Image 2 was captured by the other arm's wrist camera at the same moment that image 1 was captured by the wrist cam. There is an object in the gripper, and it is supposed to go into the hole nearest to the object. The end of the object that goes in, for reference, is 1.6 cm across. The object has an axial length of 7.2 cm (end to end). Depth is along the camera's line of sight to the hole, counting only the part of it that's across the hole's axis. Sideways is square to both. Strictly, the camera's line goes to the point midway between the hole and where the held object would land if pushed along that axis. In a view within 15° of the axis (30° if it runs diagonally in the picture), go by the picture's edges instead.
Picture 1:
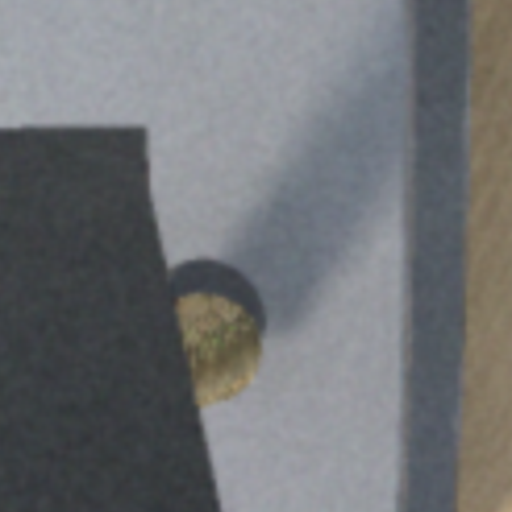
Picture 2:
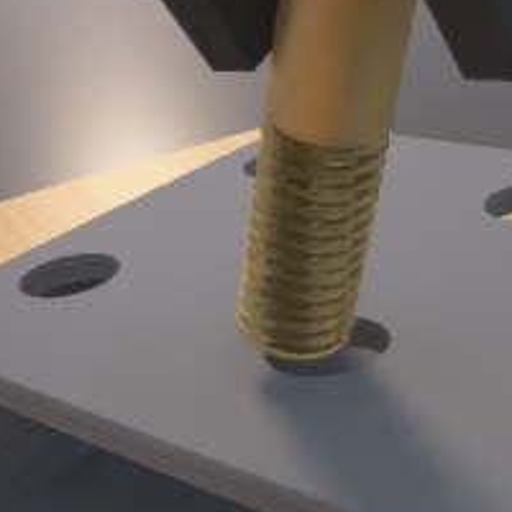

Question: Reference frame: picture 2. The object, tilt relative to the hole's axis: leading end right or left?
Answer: Left
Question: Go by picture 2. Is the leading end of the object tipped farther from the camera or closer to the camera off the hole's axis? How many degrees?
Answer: Farther, 15 deg
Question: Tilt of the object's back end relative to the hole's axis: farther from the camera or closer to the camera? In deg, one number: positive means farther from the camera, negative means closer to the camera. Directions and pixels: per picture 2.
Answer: -15
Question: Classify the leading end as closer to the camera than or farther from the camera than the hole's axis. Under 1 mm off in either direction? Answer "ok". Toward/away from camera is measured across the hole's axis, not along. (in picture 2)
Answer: Farther
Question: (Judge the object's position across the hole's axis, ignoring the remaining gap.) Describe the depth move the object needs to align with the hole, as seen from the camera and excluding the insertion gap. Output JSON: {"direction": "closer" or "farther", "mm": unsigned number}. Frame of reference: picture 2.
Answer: {"direction": "closer", "mm": 2}
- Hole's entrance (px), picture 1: (209, 313)
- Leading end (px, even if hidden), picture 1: (212, 348)
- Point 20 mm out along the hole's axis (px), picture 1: (153, 370)
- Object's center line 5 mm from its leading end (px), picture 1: (199, 350)
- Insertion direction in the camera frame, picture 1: [0.40, -0.19, 0.90]
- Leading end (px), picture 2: (294, 325)
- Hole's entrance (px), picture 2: (326, 345)
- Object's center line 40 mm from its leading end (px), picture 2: (337, 63)
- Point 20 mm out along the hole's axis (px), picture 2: (306, 207)
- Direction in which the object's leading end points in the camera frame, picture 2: [-0.18, 0.80, 0.57]
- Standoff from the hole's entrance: 3 mm
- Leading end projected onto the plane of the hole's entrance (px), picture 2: (297, 342)
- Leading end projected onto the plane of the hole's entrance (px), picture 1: (218, 340)
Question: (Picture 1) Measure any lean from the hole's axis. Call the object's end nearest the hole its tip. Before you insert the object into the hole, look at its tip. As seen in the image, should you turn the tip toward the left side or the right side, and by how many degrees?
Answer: The left side, 12 degrees
